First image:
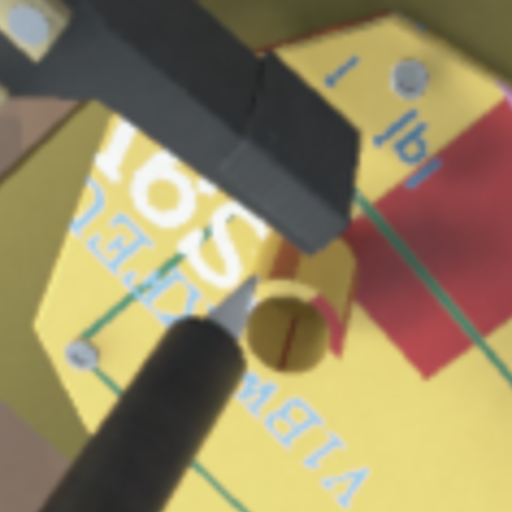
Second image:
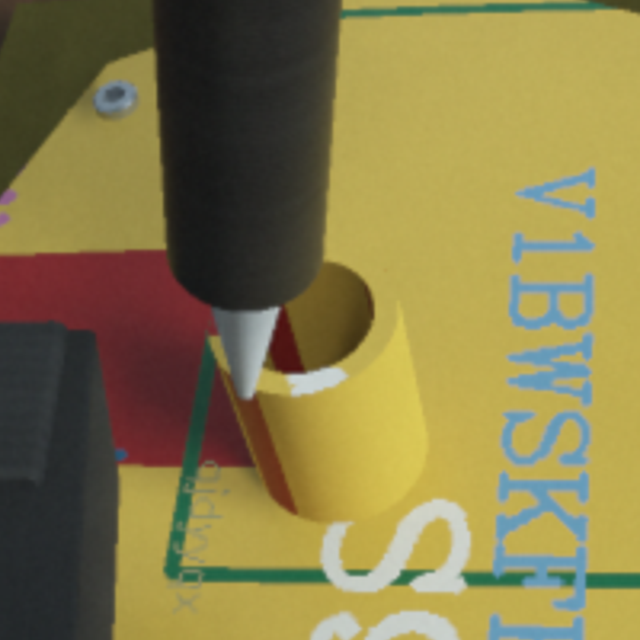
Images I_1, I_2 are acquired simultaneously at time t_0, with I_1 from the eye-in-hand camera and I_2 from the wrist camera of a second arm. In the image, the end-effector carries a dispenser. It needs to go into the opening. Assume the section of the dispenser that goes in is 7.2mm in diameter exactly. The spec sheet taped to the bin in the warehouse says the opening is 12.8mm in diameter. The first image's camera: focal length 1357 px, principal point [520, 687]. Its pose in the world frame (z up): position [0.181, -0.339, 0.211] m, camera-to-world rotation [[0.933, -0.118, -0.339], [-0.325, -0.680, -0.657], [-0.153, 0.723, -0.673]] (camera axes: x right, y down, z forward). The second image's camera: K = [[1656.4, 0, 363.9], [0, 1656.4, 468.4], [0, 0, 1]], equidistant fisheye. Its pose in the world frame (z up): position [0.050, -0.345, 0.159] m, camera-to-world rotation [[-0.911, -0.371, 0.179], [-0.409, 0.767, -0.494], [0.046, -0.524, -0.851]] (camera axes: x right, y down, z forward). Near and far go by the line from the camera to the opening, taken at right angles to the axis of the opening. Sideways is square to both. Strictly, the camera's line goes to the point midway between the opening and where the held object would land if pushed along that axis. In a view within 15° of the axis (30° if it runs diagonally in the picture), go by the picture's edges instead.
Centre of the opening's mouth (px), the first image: [287, 335]
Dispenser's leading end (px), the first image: [254, 278]
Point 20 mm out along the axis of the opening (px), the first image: [268, 401]
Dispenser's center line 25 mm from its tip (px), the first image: [192, 374]
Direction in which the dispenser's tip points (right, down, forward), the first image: [0.19, -0.70, 0.68]
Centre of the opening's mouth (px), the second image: [303, 315]
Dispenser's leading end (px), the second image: [245, 391]
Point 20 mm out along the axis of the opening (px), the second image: [258, 161]
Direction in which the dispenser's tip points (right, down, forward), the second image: [-0.06, 0.49, 0.87]
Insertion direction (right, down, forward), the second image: [0.15, 0.53, 0.83]
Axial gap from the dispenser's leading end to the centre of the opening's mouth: 2 mm
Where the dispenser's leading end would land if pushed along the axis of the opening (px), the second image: [250, 407]
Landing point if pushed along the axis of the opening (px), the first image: [257, 271]
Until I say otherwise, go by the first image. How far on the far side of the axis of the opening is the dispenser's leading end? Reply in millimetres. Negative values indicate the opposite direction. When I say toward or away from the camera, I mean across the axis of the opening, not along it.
-8
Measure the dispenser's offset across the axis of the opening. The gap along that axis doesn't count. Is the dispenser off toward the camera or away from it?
toward
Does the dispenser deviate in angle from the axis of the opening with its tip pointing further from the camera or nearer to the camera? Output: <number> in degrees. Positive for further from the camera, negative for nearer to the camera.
-9
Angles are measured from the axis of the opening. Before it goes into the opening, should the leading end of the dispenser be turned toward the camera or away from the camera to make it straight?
away
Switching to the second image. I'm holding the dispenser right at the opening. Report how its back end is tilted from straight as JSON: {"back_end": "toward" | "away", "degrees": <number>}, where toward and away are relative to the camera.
{"back_end": "toward", "degrees": 7}
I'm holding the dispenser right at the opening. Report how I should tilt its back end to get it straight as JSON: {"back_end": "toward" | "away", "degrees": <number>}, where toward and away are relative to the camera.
{"back_end": "away", "degrees": 7}
